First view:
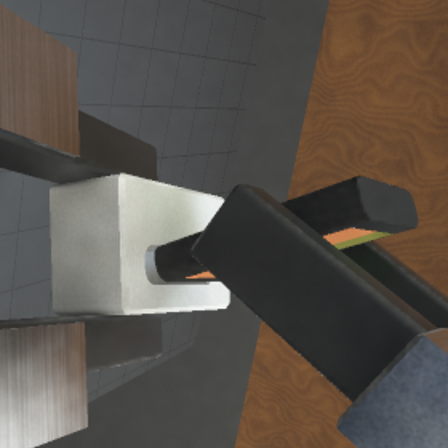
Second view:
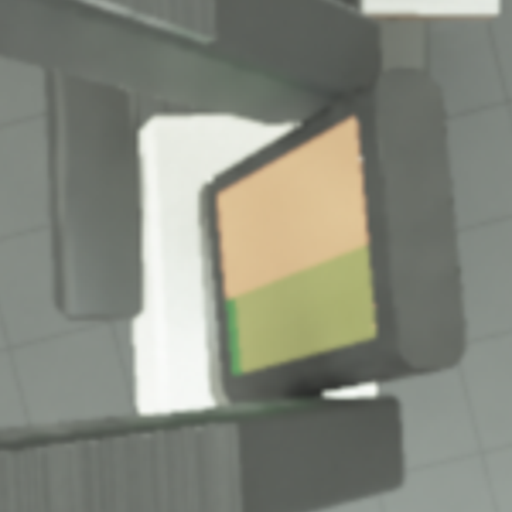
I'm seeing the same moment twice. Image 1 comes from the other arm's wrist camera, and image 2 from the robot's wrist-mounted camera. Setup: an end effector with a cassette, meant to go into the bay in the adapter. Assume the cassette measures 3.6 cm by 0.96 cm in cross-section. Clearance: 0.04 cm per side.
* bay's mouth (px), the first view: [181, 266]
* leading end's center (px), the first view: [195, 265]
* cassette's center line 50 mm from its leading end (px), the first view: [380, 206]
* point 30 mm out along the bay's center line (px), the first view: [287, 259]
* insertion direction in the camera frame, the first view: [-0.81, 0.03, 0.58]
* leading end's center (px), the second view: [242, 289]
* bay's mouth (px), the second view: [235, 293]
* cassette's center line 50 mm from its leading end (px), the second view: [411, 221]
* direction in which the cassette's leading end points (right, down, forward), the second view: [-0.45, 0.11, 0.89]
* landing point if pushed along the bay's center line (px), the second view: [235, 291]
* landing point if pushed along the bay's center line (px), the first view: [181, 265]
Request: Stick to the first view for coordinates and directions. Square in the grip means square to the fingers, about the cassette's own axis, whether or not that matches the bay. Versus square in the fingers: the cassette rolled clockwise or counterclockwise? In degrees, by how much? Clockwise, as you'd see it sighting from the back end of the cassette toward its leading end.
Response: clockwise, 1°
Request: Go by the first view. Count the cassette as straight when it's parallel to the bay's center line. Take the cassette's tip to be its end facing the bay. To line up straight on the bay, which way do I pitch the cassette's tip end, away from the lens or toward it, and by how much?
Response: Toward the lens, 5°
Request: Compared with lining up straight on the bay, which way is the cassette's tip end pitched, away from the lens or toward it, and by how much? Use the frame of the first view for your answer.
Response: Away from the lens, 5°
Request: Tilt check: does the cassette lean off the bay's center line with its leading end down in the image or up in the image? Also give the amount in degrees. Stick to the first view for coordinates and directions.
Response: down, 12°
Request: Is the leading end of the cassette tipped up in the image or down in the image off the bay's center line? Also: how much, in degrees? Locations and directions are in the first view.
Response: down, 12°
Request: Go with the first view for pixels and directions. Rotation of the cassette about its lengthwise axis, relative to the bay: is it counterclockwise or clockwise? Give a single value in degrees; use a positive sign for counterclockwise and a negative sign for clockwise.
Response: 0
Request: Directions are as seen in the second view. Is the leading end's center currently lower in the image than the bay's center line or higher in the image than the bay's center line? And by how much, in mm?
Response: 0 mm
